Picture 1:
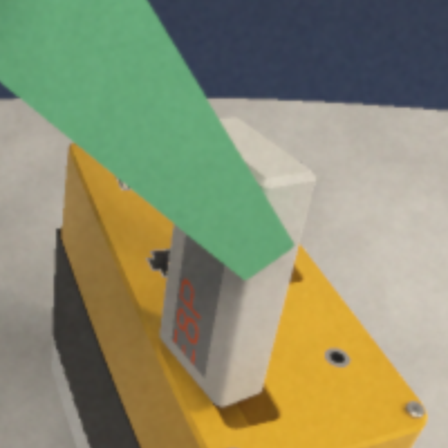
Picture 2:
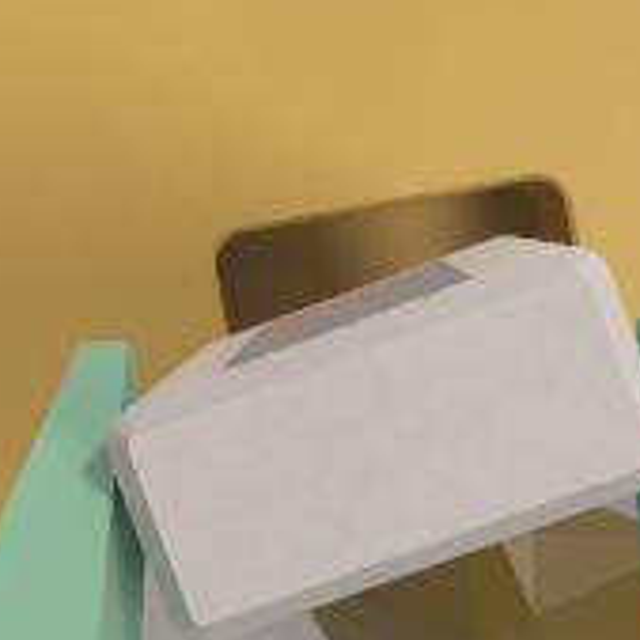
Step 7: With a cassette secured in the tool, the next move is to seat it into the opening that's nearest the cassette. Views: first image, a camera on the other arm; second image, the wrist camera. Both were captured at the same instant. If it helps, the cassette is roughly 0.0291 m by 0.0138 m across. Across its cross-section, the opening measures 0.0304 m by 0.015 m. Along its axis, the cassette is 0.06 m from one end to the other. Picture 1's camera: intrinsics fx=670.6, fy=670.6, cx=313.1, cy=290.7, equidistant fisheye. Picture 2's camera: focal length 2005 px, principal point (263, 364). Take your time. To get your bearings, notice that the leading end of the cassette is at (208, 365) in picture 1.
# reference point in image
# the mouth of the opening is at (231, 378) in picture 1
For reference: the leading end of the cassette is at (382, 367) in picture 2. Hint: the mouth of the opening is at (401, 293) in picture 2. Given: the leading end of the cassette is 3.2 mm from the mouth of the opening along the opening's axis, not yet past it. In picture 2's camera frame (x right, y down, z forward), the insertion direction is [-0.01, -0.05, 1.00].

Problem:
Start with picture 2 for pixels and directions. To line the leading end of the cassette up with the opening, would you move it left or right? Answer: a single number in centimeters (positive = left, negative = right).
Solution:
-0.18

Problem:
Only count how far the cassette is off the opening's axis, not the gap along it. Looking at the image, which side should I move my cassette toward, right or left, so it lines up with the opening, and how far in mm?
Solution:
Right, 1.8 mm

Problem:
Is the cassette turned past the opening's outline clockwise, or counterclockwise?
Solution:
counterclockwise

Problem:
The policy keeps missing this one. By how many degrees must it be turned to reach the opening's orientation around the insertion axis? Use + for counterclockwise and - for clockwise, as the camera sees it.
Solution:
-10.0°

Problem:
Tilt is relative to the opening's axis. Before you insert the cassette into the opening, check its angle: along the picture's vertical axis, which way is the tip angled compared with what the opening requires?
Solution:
Up

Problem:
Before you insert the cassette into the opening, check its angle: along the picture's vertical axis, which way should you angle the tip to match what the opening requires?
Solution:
Down

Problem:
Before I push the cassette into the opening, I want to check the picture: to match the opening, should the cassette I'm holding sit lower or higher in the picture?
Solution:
higher

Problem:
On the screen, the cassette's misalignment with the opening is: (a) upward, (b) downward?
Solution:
(b) downward

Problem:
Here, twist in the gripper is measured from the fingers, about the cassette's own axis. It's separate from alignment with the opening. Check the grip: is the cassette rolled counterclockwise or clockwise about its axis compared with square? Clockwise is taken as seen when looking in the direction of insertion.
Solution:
counterclockwise
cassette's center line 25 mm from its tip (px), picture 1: (223, 285)
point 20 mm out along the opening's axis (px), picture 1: (247, 320)
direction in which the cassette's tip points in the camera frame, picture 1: [-0.23, 0.80, 0.56]
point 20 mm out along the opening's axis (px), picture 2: (420, 296)
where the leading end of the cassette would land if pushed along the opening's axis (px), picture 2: (379, 365)
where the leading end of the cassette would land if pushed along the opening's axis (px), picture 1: (206, 374)
